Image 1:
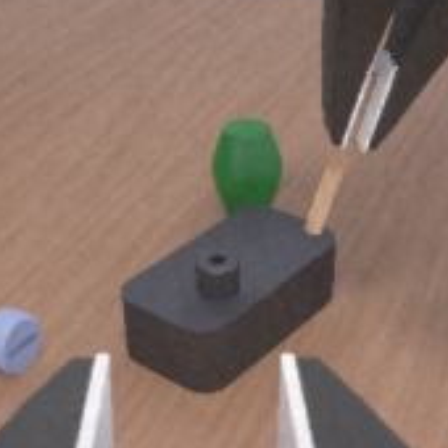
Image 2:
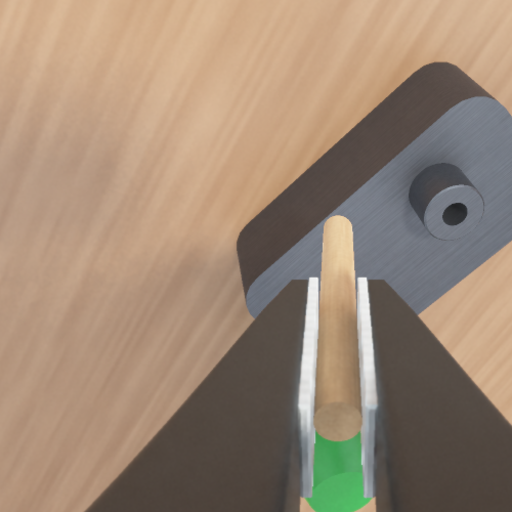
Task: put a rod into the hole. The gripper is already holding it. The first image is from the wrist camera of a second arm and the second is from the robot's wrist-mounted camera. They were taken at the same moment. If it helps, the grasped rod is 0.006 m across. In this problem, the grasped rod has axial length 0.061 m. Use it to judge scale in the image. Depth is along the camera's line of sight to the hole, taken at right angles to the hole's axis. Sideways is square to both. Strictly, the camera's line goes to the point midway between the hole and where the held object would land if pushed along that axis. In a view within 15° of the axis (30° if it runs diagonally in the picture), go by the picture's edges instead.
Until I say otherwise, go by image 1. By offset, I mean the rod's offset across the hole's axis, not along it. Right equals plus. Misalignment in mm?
32.5 mm
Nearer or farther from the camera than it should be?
nearer
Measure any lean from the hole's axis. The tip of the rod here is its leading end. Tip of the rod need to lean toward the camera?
Yes
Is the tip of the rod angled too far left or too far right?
Too far left
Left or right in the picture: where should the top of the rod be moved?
Left
